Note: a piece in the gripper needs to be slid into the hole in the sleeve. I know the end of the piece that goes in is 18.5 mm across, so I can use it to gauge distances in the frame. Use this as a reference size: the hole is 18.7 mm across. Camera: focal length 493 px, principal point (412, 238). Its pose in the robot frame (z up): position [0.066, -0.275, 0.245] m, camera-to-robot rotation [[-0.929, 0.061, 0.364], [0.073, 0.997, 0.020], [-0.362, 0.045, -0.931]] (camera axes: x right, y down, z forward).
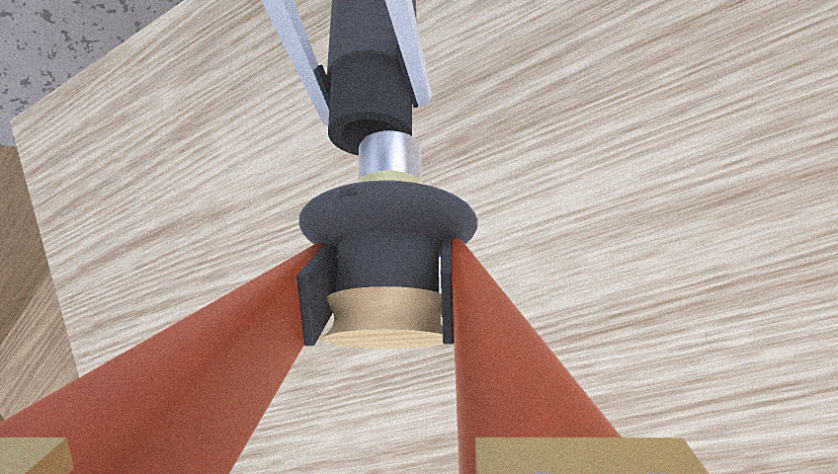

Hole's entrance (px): (370, 136)
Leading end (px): (390, 146)
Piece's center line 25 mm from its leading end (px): (389, 224)
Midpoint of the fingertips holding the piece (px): (390, 268)
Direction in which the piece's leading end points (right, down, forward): [0.00, -0.94, 0.34]
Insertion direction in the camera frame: [0.00, -0.94, 0.34]
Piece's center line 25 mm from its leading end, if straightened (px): (389, 224)
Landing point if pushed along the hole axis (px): (390, 129)
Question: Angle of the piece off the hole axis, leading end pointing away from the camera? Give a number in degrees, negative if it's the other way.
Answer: 0
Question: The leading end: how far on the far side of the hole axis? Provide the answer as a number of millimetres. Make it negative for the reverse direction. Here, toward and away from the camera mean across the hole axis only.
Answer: -4.1
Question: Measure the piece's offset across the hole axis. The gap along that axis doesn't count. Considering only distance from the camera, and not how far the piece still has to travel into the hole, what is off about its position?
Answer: It is too close to the camera
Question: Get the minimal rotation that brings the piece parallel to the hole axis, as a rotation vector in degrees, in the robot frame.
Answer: [0, 0, 0]
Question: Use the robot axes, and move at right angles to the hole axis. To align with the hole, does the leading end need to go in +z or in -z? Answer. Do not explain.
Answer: -z
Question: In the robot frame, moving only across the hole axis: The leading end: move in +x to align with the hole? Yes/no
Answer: Yes
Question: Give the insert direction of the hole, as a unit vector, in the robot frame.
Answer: [0.07, -0.93, -0.36]
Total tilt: 0 degrees
